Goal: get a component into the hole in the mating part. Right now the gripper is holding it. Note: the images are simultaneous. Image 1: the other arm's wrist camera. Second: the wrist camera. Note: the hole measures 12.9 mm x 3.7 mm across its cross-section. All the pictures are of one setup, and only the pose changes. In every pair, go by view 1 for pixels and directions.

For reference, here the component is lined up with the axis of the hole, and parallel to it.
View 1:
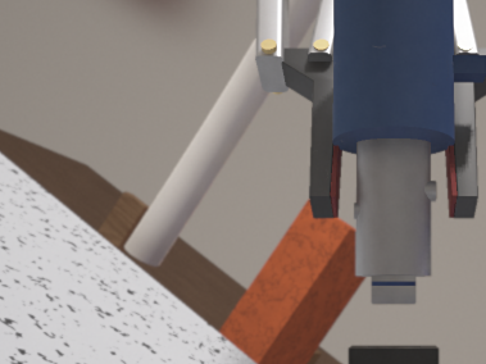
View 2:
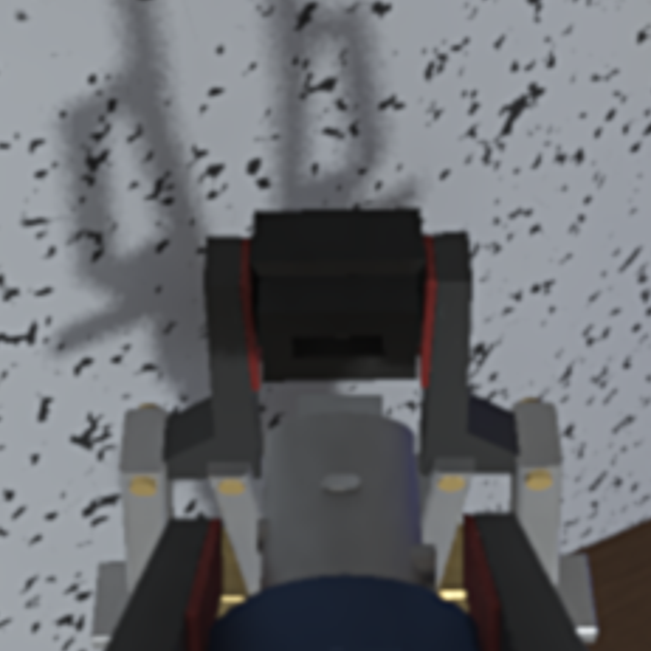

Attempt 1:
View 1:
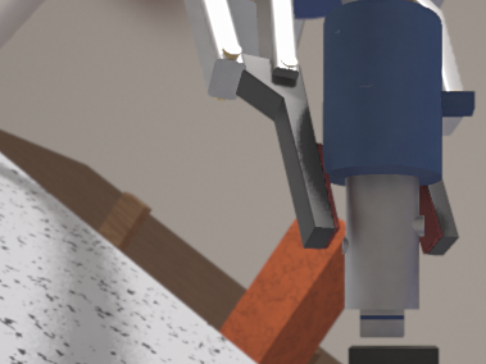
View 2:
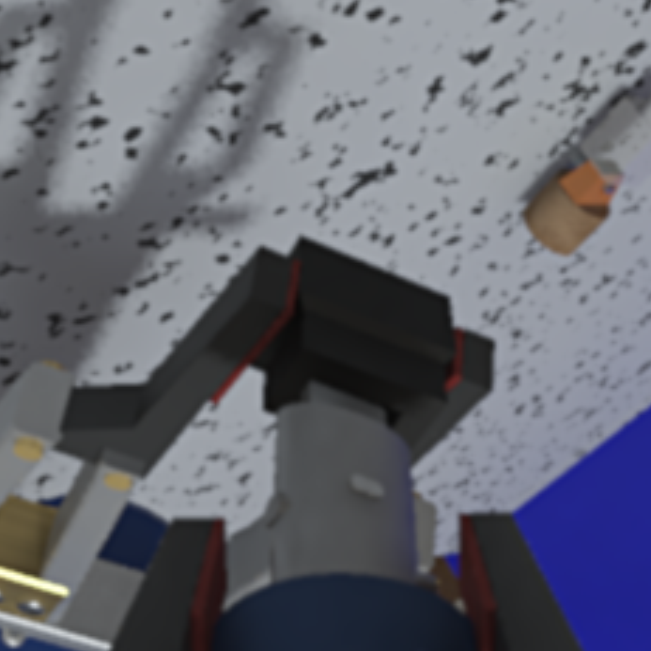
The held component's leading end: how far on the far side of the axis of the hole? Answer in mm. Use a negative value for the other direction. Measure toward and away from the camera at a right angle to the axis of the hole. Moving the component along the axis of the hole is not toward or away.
2.3
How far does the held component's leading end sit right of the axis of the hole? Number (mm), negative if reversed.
-2.9
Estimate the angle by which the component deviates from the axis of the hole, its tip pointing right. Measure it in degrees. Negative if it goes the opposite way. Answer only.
0
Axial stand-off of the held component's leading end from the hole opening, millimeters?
2.2 mm

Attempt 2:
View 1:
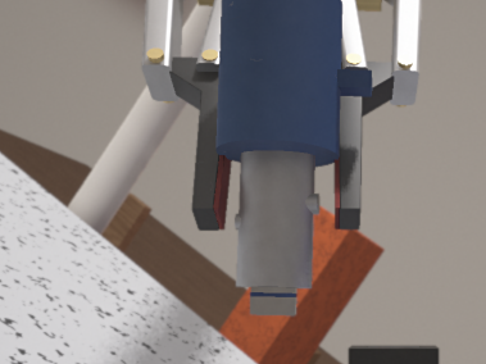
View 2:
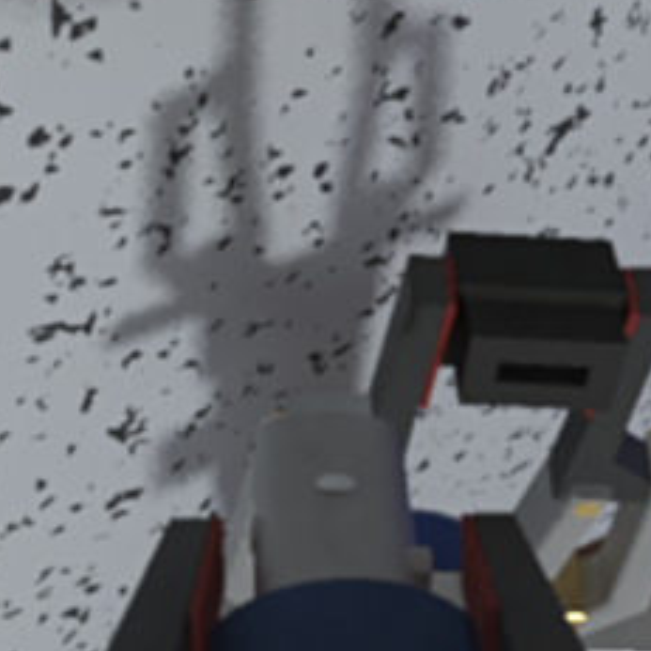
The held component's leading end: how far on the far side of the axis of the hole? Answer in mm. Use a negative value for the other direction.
4.2
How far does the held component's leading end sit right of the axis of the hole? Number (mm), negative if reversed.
-30.2
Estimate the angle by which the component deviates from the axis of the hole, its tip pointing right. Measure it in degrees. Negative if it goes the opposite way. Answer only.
-1
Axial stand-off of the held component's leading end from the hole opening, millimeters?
7.9 mm

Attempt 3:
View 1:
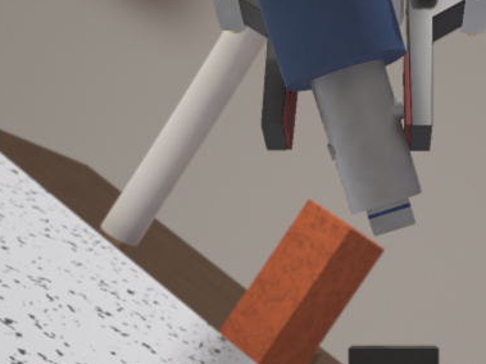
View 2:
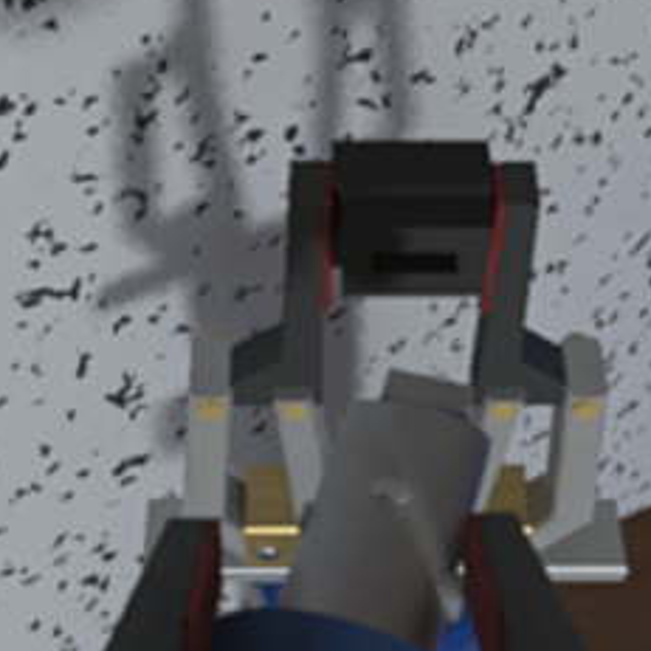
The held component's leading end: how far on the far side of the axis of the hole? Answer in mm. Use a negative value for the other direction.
3.3
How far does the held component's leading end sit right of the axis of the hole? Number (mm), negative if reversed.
0.3
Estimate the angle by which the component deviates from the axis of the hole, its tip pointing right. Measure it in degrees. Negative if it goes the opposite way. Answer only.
17
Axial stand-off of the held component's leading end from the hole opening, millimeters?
30.0 mm
